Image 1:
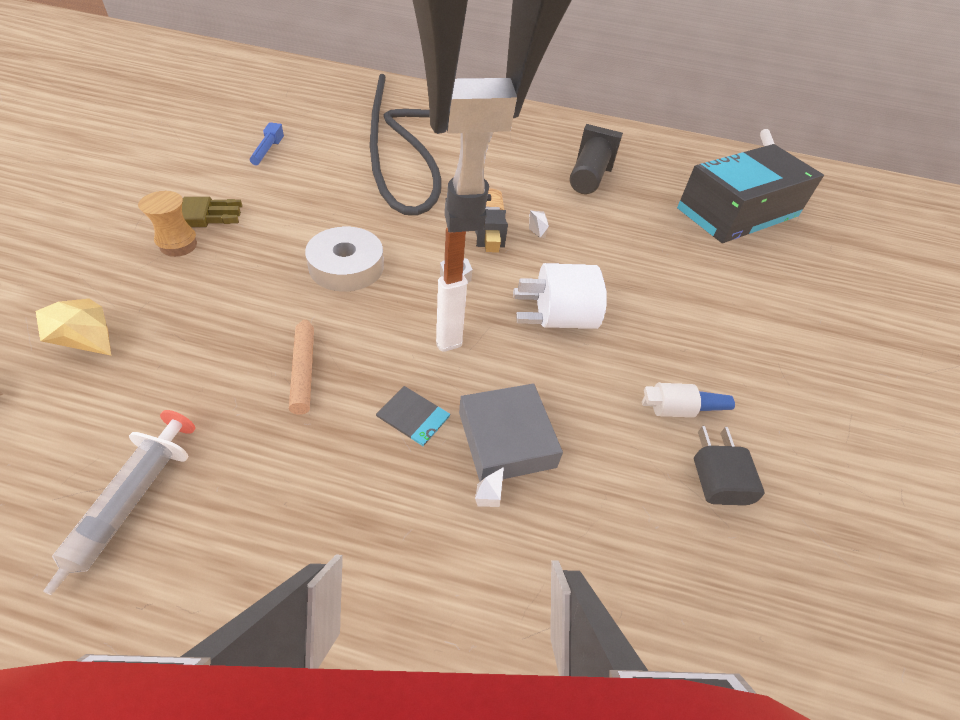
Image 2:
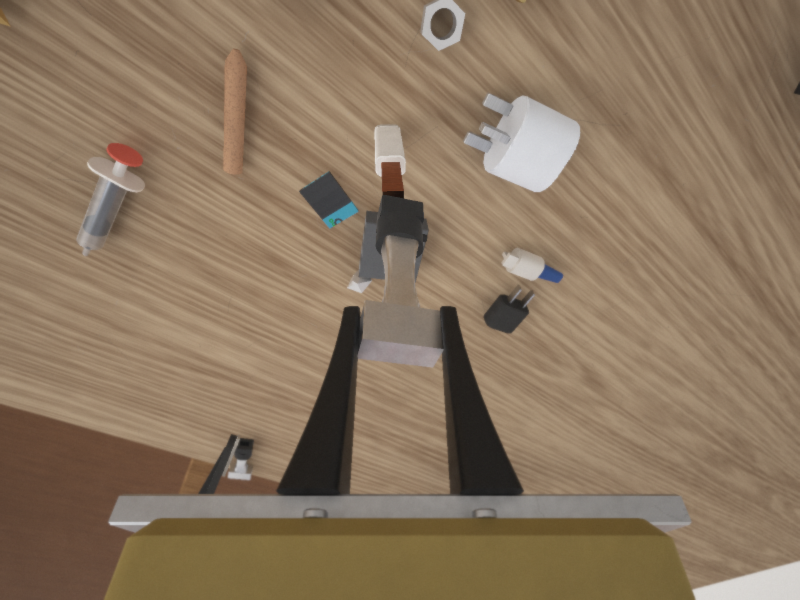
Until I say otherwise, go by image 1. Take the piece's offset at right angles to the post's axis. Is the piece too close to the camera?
Yes.
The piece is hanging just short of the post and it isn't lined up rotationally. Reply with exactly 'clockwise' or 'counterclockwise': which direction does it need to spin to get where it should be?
counterclockwise
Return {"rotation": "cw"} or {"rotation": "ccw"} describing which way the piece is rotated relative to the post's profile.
{"rotation": "cw"}
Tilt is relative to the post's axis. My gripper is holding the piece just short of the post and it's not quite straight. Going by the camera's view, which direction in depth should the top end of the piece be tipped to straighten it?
Away from the camera
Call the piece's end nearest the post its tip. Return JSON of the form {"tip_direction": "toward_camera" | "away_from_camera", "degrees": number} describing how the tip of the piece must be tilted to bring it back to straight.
{"tip_direction": "toward_camera", "degrees": 11}
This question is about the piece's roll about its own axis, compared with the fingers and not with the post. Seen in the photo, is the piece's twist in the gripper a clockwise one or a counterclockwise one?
It's a clockwise twist.
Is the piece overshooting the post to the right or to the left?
right
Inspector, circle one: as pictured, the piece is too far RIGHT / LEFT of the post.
Right
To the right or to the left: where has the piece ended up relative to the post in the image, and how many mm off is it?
To the right, 3.7 mm
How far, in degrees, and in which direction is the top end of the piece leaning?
2° to the right
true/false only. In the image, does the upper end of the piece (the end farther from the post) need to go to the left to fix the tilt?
true
